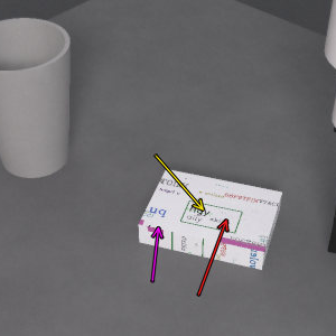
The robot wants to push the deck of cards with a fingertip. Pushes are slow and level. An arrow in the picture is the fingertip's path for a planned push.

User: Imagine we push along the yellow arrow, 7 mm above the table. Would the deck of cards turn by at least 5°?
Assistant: Yes
